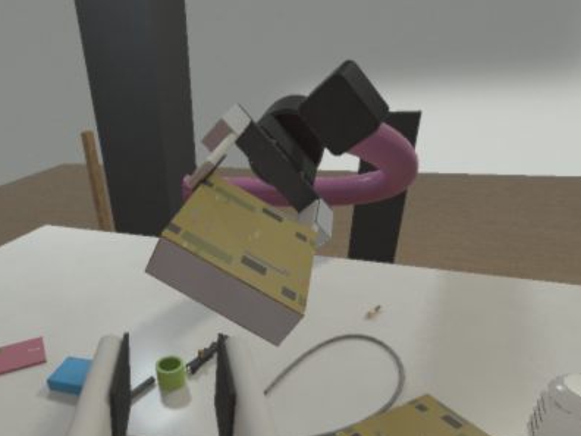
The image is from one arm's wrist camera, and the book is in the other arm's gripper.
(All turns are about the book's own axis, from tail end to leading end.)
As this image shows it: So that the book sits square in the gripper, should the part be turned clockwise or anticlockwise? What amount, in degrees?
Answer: 17 deg clockwise
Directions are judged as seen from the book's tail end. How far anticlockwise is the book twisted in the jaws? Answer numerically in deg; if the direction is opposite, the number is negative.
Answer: -17
